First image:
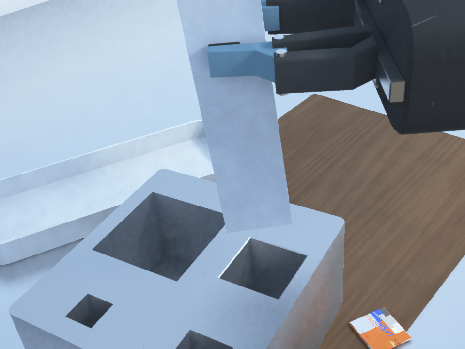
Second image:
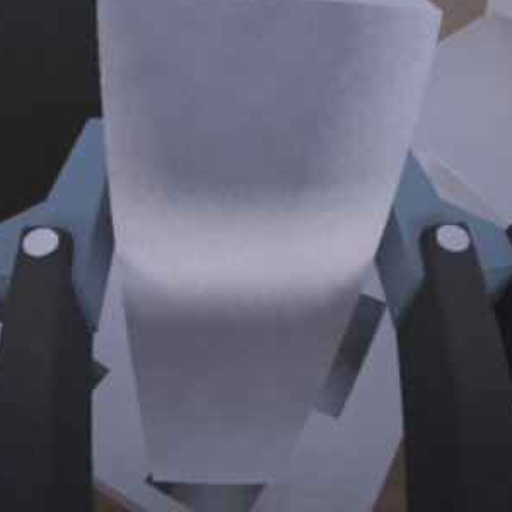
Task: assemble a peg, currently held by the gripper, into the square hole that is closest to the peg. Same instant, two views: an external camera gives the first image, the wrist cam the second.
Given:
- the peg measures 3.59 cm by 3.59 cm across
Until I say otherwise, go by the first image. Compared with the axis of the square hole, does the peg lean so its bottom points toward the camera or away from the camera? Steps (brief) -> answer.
Bottom at [258, 209]
50 mm back along its center line: [244, 132]
If it were straight, that would be at [252, 134]
The difference has a component of 2.8 px away from the camera
At about 1.01 px/mm, that's 2.8 / 1.01 = 2.8 mm
Its top leans asin(2.8 / 50) = 3° that way, so its bottom points toward the camera
Answer: toward
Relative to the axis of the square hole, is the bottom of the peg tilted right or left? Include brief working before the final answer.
Bottom at [258, 209]
50 mm back along its center line: [244, 132]
If it were straight, that would be at [252, 134]
The difference has a component of 7.6 px left
At about 1.91 px/mm, that's 7.6 / 1.91 = 4.0 mm
Its top leans asin(4.0 / 50) = 5° that way, so its bottom points right
Answer: right
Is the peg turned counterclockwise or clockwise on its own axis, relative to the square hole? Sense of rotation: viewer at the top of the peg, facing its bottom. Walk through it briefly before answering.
Across its bottom, its midline runs from [227, 213] to [289, 205]
Matched to the square hole, that would run from [231, 203] to [286, 215]
So it's rolled about 30° counterclockwise
Answer: counterclockwise
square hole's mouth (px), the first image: [263, 266]
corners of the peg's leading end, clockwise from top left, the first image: [227, 195], [287, 187], [292, 224], [226, 232]
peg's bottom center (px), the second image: [215, 432]
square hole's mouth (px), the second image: [215, 466]
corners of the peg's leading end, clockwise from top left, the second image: [161, 382], [269, 385], [275, 482], [153, 480]
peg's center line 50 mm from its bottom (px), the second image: [224, 351]
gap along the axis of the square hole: 44.1 mm
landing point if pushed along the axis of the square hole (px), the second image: [216, 465]
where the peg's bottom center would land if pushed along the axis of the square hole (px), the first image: [262, 265]
